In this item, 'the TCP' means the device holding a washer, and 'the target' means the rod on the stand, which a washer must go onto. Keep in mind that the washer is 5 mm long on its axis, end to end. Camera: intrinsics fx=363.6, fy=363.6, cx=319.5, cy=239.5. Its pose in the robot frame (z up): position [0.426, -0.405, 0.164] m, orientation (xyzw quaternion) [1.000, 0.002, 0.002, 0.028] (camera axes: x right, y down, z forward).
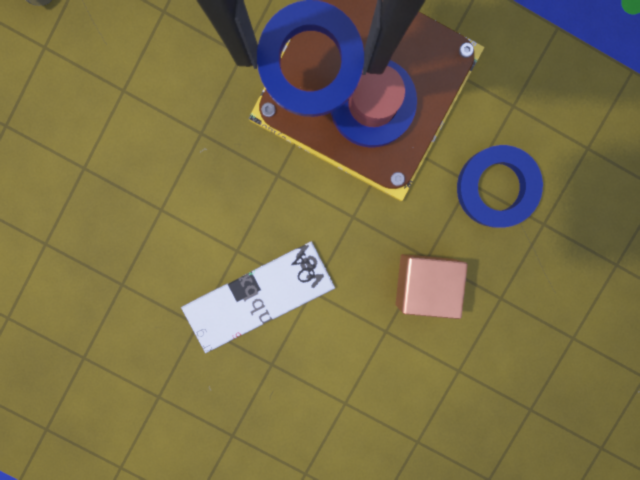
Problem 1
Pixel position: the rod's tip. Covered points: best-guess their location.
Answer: (378, 91)

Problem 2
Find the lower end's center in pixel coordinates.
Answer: (310, 63)

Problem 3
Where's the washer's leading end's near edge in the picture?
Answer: (301, 115)

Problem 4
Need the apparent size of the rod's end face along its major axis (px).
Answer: 54 px

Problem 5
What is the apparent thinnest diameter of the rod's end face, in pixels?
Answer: 53 px

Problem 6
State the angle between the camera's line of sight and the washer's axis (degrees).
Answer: 18 deg

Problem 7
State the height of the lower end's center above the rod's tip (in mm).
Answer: 12.0 mm

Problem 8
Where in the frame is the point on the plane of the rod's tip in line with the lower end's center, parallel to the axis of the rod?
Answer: (311, 77)

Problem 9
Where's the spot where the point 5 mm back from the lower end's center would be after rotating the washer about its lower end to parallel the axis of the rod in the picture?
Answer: (310, 57)

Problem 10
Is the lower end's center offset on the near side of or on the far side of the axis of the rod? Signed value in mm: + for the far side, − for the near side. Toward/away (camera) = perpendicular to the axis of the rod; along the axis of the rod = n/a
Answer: 0.3

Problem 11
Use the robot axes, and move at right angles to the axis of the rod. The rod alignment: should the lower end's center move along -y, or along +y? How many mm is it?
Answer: -y, 5.1 mm

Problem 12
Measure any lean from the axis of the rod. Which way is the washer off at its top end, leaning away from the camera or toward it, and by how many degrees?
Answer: Toward the camera, 5°

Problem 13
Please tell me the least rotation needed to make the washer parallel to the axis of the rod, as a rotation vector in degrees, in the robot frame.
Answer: [-5, 1, 0]

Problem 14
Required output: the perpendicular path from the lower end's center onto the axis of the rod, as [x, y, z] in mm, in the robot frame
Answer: [25.4, -5.1, 0.0]
